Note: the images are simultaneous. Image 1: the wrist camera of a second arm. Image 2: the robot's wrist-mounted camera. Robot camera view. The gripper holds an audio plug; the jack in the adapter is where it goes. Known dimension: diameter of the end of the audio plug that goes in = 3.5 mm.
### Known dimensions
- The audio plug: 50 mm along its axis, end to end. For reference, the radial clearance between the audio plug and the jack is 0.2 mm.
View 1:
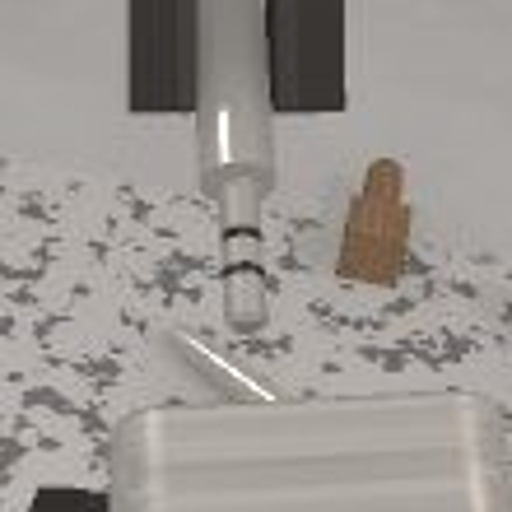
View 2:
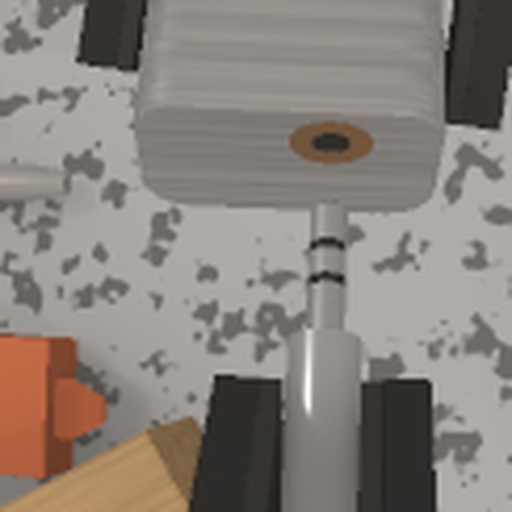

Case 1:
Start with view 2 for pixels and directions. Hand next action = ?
Move the audio plug 2 mm to the far side. Then guide it straight in.

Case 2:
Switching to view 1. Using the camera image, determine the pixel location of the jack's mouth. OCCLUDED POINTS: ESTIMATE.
[252, 433]

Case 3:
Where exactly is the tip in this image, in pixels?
[246, 327]

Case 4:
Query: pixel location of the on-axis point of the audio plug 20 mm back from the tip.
[234, 127]

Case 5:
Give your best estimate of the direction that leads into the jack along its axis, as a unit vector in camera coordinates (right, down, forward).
[0.10, 0.79, -0.60]

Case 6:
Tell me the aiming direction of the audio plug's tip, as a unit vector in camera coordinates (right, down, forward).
[0.10, 0.79, -0.60]

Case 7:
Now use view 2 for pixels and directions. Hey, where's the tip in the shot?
[329, 206]

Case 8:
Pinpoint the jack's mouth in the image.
[331, 143]

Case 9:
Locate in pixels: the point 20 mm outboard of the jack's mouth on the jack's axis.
[325, 327]

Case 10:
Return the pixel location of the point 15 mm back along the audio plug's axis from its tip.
[324, 351]

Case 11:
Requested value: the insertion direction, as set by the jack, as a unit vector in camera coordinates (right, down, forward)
[0.02, -0.81, 0.59]

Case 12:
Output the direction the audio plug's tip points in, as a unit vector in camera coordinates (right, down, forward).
[0.02, -0.81, 0.59]

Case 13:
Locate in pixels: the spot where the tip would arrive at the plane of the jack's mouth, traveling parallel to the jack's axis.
[331, 131]

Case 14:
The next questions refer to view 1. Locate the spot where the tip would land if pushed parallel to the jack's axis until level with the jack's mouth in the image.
[252, 420]
